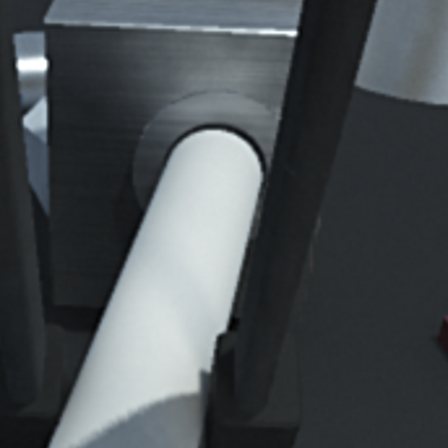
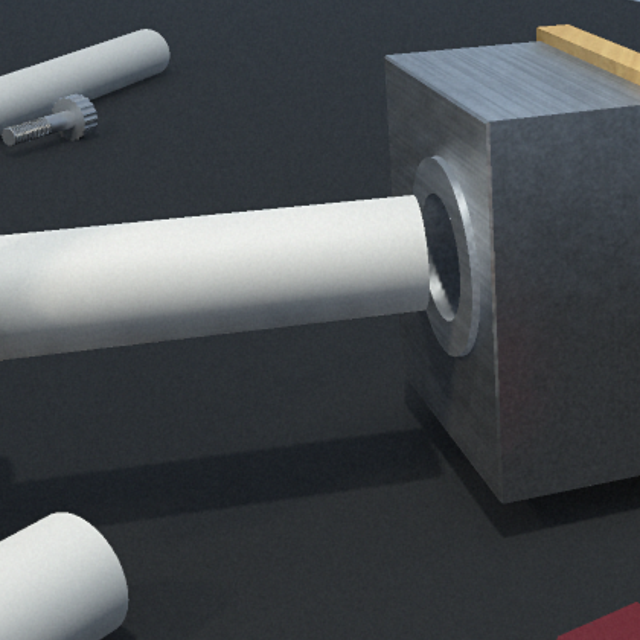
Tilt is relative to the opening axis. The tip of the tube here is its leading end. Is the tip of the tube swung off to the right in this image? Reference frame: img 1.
Yes.
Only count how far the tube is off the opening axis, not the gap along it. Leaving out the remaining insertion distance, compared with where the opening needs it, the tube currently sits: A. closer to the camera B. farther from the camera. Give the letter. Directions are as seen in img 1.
A
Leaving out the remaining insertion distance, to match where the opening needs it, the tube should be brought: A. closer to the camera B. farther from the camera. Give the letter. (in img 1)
B
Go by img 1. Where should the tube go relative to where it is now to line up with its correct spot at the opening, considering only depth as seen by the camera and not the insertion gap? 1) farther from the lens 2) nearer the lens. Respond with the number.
1
